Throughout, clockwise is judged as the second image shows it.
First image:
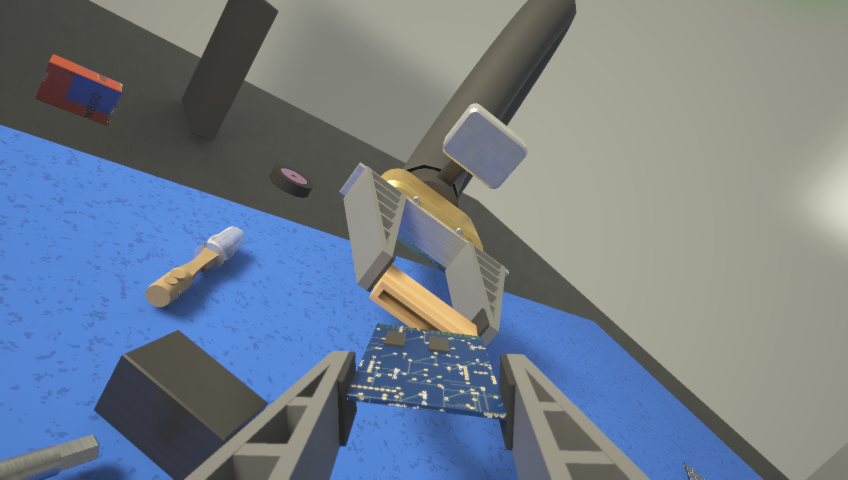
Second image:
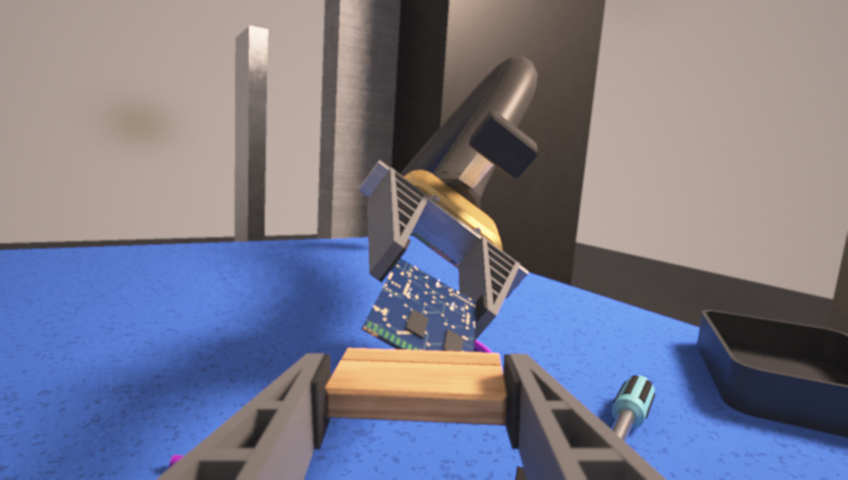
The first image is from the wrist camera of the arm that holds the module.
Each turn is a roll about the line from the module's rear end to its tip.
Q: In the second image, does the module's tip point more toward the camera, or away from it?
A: Toward

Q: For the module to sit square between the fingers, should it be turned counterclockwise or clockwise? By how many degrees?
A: Clockwise, 6°

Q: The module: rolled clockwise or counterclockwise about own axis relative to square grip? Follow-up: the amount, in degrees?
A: Counterclockwise, 6°
